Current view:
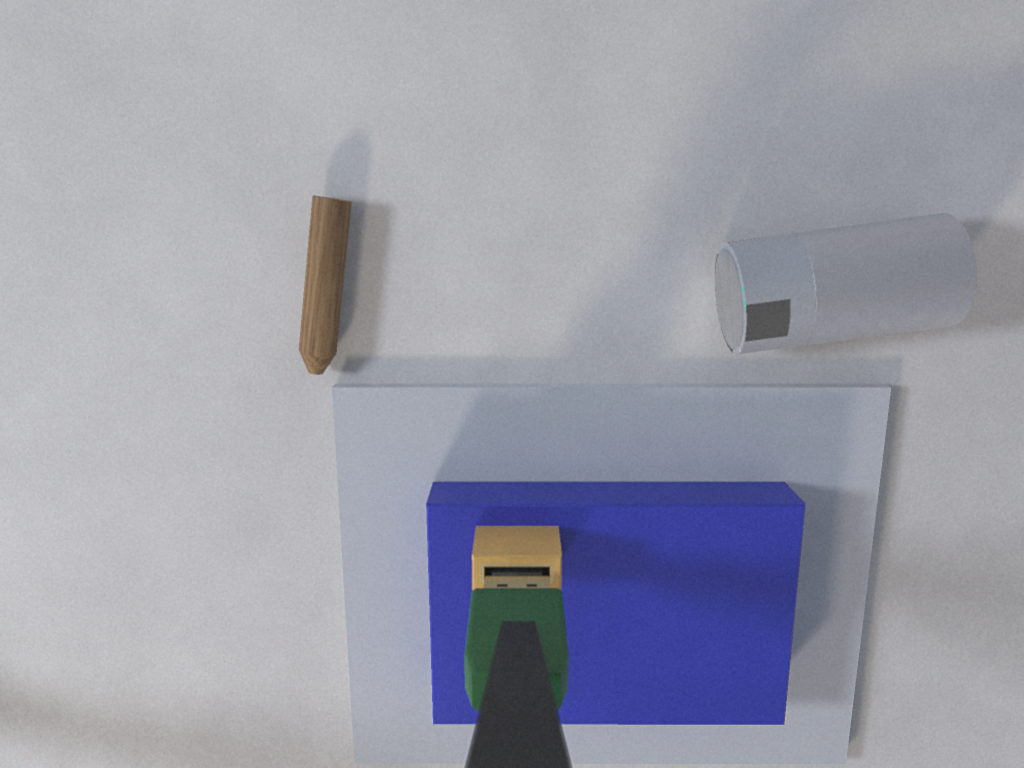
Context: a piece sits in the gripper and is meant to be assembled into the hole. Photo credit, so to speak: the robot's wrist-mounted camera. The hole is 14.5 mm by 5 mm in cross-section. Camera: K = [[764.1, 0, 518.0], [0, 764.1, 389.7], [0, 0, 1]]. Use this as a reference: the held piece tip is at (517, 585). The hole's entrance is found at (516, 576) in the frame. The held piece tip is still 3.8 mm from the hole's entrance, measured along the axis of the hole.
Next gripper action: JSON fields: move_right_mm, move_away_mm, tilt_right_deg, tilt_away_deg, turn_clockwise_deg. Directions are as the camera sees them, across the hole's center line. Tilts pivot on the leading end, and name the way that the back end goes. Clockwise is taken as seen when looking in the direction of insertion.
{"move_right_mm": 0.0, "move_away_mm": 0.0, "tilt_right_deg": 0, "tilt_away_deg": 0, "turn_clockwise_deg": 0}
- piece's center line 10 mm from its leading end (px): (517, 609)
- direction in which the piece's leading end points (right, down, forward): [0.00, -0.24, 0.97]
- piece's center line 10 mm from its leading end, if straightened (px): (516, 609)
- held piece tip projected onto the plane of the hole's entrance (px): (517, 576)
